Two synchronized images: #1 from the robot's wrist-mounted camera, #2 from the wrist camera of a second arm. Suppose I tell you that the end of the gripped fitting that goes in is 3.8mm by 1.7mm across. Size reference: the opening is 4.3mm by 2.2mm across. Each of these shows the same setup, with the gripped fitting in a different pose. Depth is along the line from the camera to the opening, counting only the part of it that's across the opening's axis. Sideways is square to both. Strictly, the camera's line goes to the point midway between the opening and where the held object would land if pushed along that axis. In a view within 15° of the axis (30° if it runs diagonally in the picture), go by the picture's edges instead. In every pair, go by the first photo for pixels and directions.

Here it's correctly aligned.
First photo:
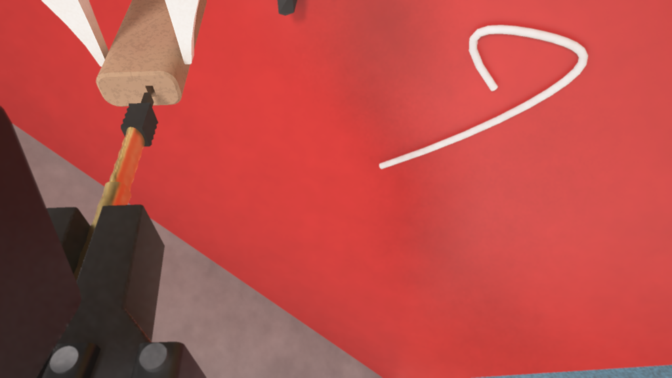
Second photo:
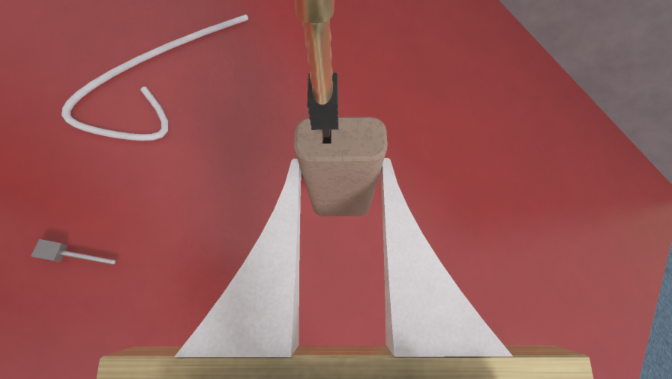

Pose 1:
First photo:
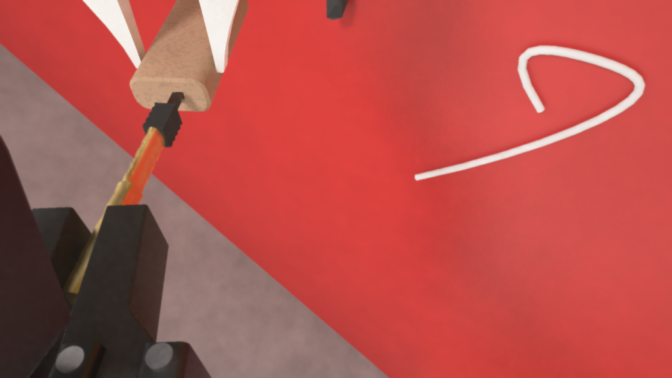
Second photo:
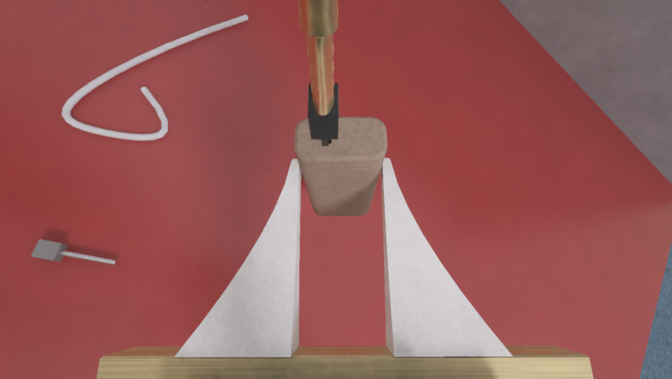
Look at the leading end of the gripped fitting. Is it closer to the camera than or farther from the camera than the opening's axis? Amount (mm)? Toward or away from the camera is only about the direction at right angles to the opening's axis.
2.2 mm closer
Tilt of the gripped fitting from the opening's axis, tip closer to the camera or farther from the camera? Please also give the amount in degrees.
1° closer
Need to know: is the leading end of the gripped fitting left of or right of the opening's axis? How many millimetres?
1.2 mm left
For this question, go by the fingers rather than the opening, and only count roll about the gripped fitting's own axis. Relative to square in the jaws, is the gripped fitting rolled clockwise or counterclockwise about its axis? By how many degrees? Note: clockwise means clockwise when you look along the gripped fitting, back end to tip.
0°

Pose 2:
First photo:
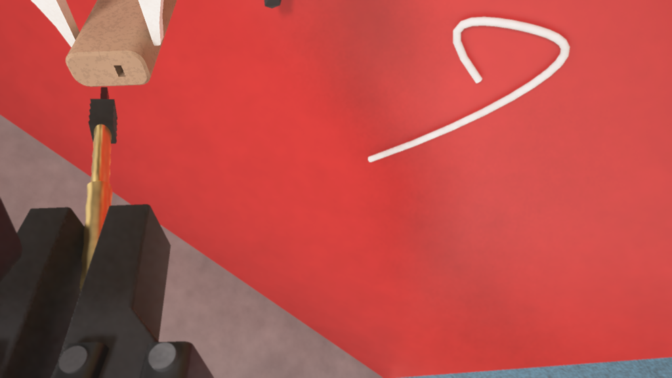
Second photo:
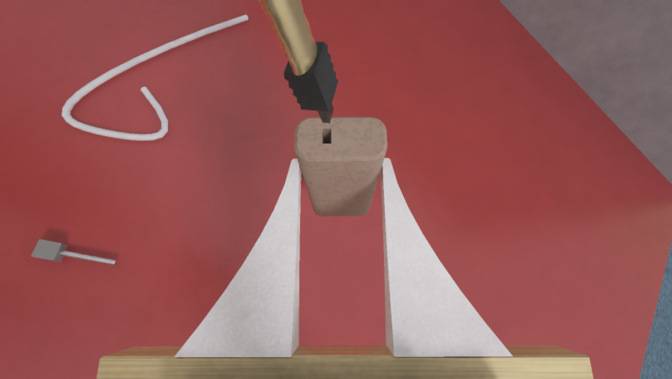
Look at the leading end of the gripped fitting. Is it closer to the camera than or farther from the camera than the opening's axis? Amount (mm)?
0.6 mm closer
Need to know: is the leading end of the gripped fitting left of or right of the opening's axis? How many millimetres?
1.5 mm left
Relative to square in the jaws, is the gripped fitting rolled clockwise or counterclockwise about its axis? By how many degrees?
14° clockwise

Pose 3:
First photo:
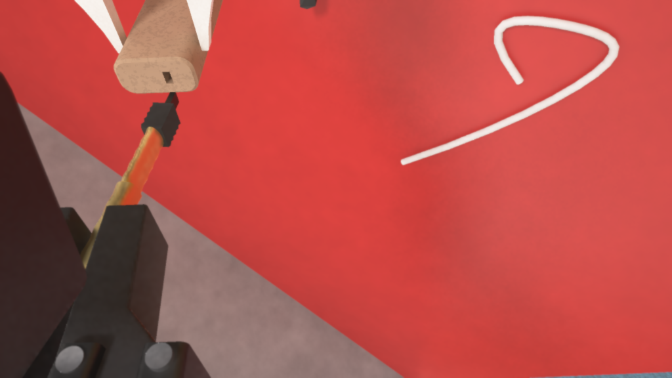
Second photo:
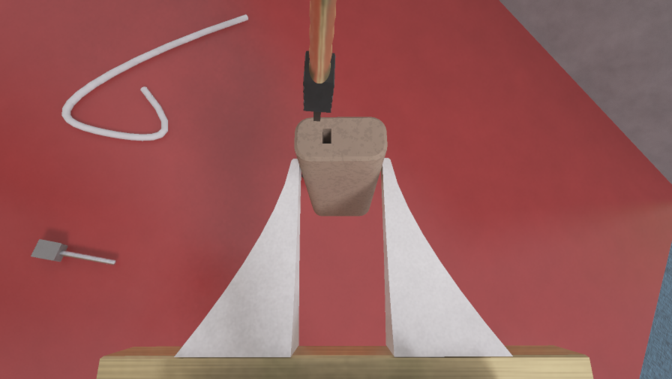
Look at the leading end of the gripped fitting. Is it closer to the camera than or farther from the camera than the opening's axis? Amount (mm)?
1.5 mm farther
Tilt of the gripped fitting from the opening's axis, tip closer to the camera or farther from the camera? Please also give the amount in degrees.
3° closer
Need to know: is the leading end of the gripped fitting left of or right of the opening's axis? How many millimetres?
3.5 mm right
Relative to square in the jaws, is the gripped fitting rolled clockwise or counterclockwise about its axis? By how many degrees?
0°

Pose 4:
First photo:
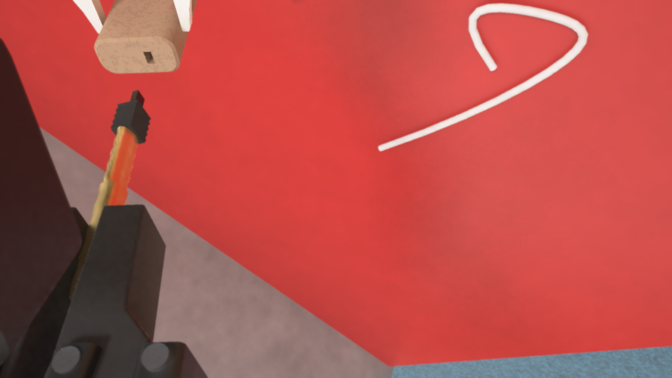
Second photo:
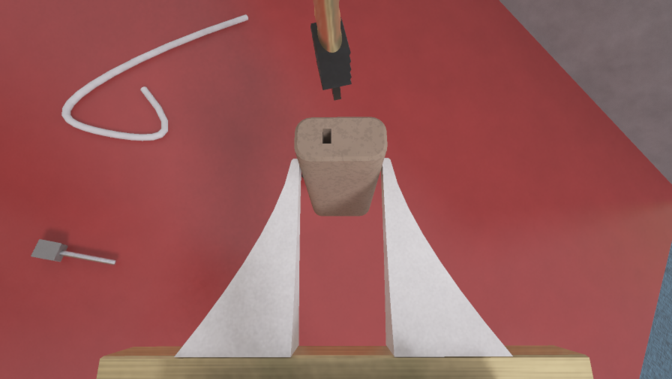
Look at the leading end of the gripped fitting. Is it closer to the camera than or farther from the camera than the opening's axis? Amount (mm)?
5.8 mm farther
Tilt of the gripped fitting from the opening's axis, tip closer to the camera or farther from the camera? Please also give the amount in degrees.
2° farther
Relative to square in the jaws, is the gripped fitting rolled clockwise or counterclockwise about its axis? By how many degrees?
11° counterclockwise
